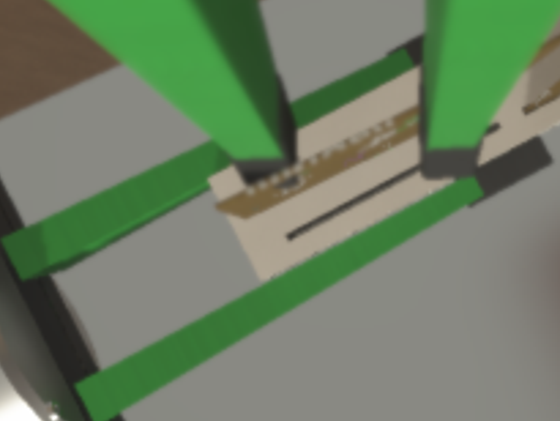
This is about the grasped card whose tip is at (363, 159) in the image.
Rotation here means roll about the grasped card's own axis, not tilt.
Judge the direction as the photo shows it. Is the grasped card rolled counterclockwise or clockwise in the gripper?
counterclockwise
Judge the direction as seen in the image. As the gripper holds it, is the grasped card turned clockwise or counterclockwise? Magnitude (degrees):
counterclockwise, 23°
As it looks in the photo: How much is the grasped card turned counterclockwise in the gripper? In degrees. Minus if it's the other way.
23
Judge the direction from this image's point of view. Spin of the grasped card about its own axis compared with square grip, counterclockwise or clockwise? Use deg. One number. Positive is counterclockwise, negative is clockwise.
23
